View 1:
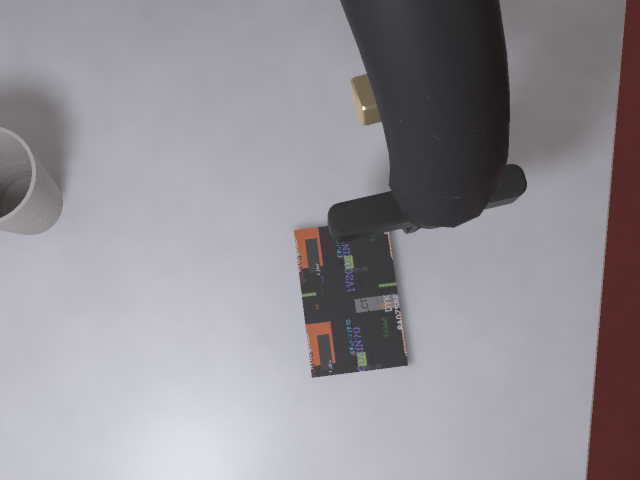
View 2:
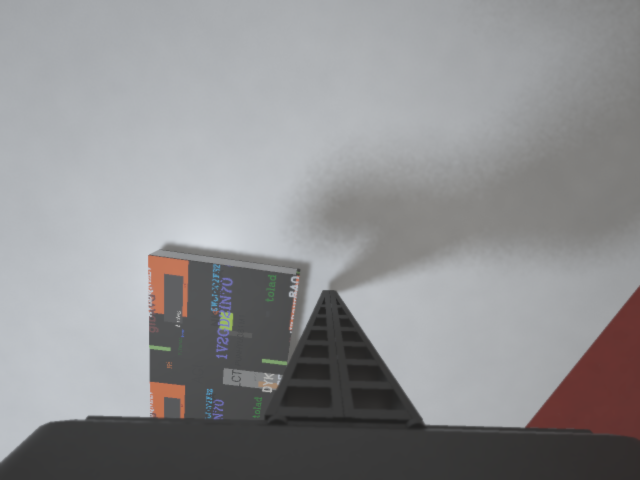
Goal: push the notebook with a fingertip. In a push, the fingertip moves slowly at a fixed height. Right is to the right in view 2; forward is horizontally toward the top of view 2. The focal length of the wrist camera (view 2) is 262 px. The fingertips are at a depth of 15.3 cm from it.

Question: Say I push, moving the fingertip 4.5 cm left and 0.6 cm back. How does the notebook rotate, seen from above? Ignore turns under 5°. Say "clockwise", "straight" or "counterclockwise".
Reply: counterclockwise

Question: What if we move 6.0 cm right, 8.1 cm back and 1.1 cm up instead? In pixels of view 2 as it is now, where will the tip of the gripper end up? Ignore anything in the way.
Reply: (425, 420)

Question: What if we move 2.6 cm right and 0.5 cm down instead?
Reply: (371, 291)

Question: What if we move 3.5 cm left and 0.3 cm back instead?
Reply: (268, 299)
